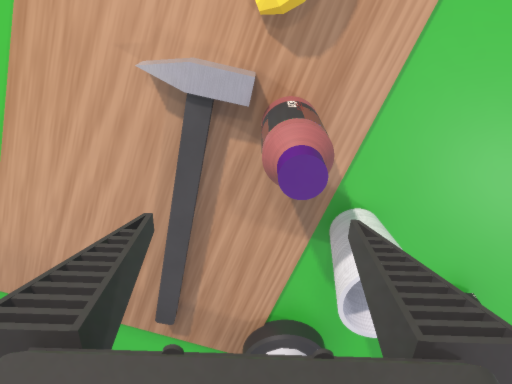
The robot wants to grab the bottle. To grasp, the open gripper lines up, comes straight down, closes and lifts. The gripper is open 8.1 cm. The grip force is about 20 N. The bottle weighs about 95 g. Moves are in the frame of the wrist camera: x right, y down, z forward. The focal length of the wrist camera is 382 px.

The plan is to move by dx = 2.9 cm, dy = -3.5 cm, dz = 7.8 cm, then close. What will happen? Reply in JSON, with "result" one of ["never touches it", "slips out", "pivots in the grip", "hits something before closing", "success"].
{"result": "success"}
